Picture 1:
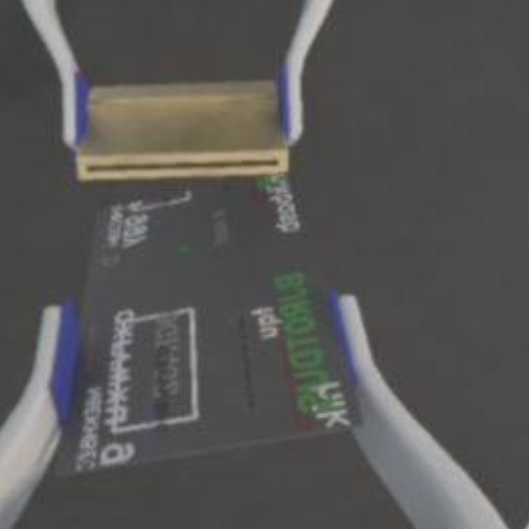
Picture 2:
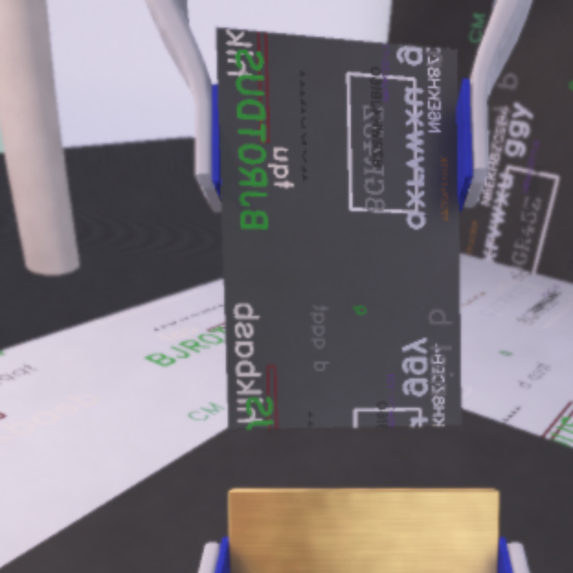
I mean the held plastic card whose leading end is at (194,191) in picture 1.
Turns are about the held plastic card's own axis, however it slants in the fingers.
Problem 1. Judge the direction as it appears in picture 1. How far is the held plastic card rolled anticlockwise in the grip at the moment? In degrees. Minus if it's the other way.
11
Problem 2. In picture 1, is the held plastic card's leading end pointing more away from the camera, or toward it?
Away
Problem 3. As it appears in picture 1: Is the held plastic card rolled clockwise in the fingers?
No
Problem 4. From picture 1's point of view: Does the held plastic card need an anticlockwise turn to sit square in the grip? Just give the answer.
No
